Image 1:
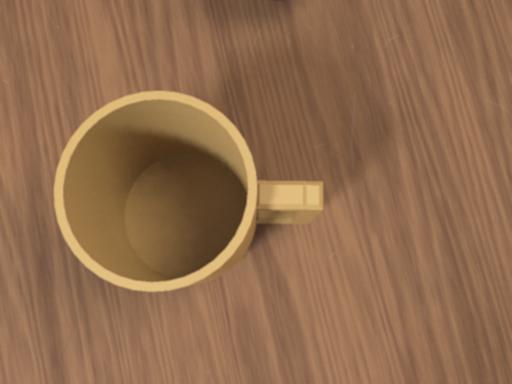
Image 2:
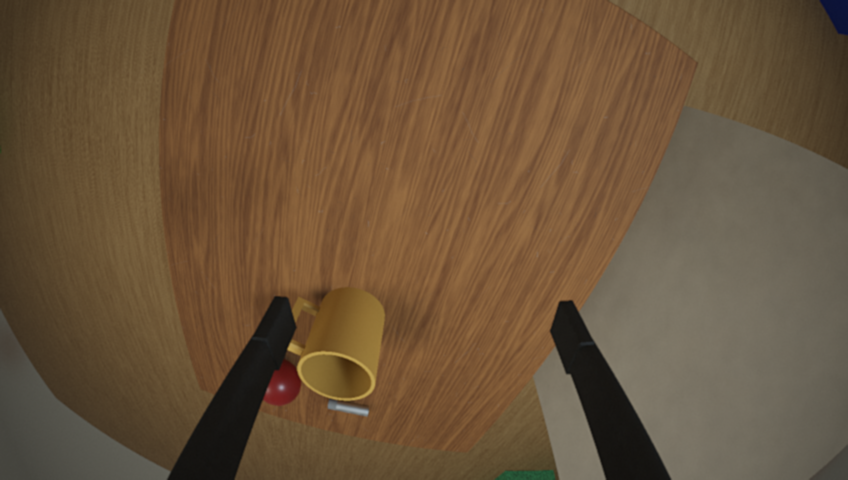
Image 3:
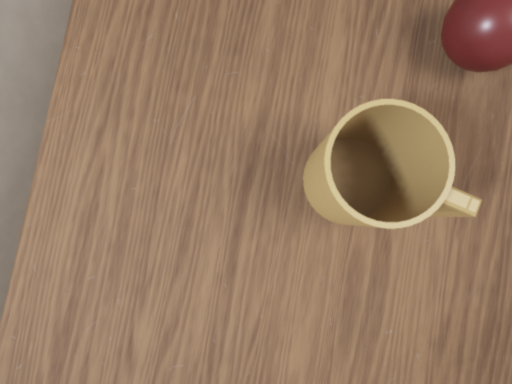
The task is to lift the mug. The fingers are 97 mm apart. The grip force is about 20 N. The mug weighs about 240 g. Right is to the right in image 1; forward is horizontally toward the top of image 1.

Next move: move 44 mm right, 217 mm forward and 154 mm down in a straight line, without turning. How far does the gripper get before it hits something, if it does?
About 229 mm
